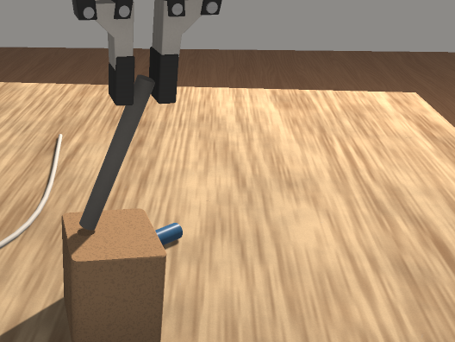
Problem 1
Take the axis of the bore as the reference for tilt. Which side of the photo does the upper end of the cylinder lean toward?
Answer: The right.
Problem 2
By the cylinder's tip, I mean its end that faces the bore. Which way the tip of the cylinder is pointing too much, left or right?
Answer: It points too much to the left.
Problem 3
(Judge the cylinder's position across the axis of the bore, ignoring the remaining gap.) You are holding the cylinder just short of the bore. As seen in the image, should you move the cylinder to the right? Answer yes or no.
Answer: No
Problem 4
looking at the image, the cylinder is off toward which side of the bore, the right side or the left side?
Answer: the right side
